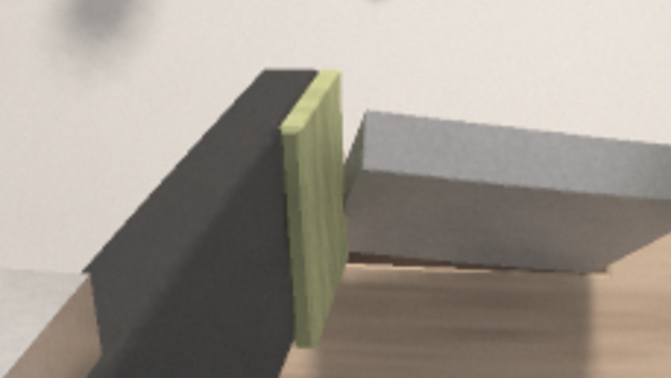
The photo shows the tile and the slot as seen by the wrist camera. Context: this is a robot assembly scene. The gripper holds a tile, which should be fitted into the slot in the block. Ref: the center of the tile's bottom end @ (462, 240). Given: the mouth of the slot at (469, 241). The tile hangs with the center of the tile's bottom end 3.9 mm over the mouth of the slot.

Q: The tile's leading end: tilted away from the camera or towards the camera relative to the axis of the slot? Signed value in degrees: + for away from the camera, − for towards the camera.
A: 6
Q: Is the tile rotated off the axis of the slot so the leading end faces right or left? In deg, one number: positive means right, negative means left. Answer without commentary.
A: -8
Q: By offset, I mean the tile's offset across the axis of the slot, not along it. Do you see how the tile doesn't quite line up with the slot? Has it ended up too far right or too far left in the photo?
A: It's ended up too far left.
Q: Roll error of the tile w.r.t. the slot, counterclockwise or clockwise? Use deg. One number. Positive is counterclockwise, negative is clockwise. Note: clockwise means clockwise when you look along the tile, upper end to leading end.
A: -1
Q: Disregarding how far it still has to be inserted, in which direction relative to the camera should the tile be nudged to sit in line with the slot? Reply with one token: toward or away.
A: away
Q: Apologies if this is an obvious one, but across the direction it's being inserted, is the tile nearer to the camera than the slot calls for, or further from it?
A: nearer
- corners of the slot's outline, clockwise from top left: (330, 207), (604, 220), (607, 272), (327, 260)
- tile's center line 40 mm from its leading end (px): (534, 174)
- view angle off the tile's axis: 15°
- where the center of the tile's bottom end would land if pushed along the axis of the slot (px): (460, 249)
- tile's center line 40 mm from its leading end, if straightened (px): (497, 124)
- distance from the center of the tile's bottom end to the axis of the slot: 1.8 mm
